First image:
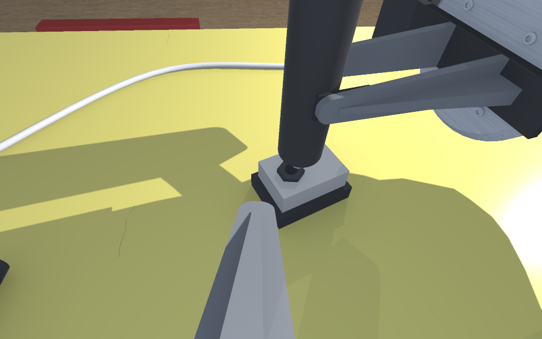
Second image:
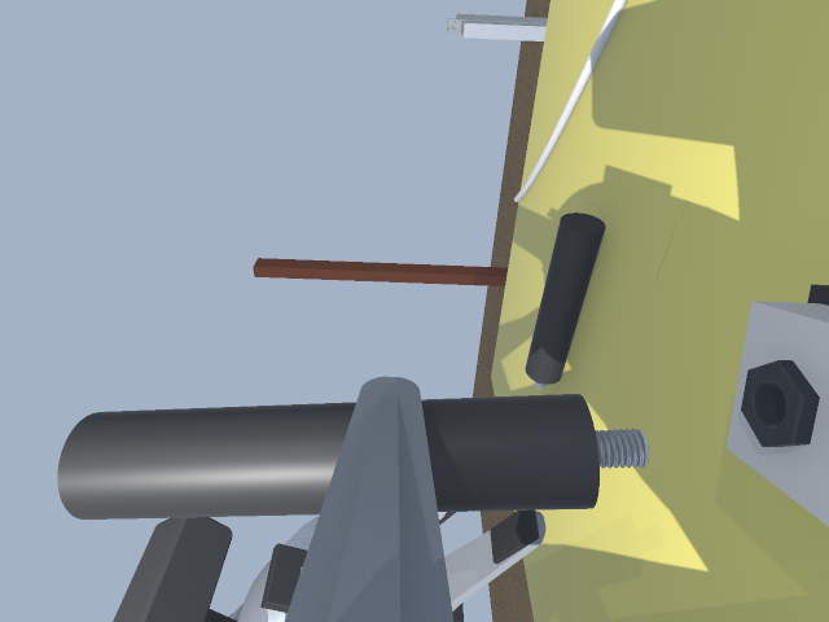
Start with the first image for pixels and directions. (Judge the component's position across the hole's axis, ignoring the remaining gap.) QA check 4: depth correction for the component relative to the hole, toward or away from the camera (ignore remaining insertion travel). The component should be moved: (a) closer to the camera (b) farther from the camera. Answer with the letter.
b
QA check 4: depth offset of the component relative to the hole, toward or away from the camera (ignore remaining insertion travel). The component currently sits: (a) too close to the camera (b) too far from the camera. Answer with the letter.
a
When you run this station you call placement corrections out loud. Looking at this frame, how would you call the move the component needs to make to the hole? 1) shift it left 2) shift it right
1
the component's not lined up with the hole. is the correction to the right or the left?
to the left
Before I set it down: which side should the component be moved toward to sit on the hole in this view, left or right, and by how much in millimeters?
Left, 3.4 millimeters
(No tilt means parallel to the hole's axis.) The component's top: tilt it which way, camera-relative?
Away from the camera.
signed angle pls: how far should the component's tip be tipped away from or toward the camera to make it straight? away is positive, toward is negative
-6.5°
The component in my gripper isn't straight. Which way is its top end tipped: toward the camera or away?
Toward the camera.
